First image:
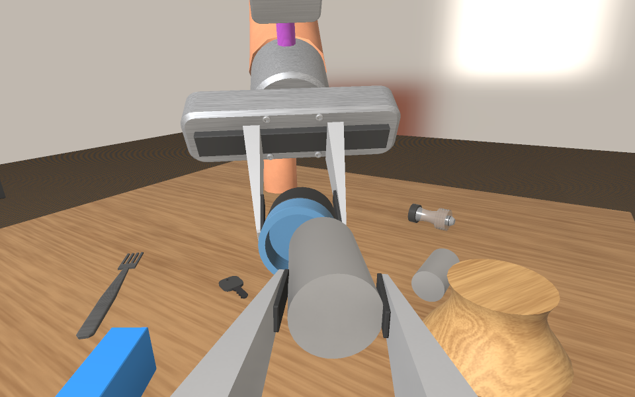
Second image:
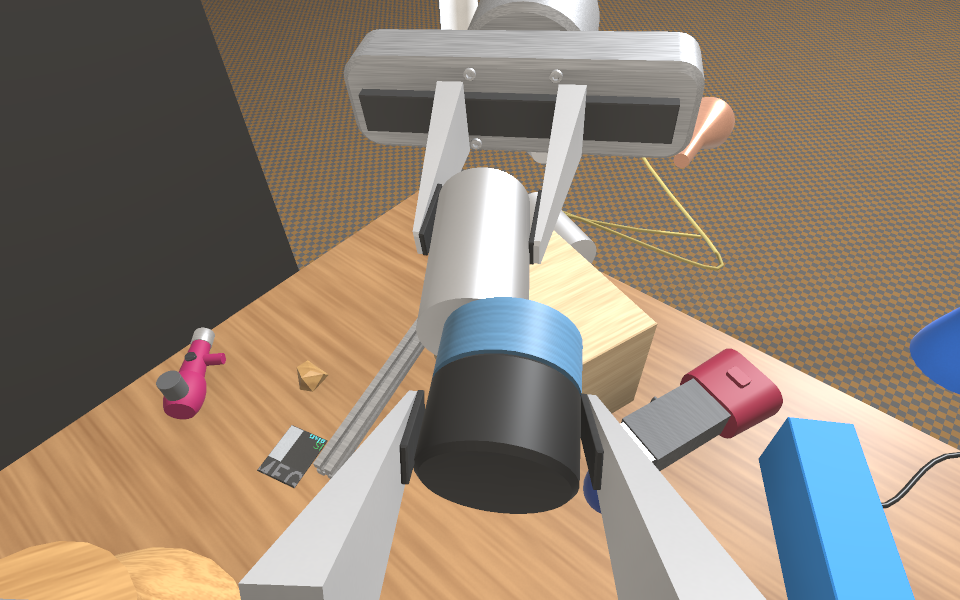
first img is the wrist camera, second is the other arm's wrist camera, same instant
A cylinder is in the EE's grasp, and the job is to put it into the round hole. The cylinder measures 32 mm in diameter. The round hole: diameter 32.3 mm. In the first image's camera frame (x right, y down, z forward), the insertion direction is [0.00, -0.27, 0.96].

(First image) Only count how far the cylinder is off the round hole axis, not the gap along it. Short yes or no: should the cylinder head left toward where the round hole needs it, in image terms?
Yes
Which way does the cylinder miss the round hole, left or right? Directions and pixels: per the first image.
right
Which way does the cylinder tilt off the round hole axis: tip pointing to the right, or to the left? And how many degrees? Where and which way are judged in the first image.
Left, 4 deg
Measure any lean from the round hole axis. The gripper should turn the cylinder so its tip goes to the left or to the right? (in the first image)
So the tip goes to the right.
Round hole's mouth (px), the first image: [298, 246]
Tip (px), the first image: [322, 248]
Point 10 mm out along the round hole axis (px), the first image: [297, 255]
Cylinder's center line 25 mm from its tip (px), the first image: [327, 273]
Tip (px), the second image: [472, 334]
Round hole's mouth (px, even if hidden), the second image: [511, 342]
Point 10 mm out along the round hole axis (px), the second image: [515, 314]
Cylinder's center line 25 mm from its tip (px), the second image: [478, 269]
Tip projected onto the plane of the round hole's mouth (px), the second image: [471, 340]
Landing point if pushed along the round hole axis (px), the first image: [322, 247]
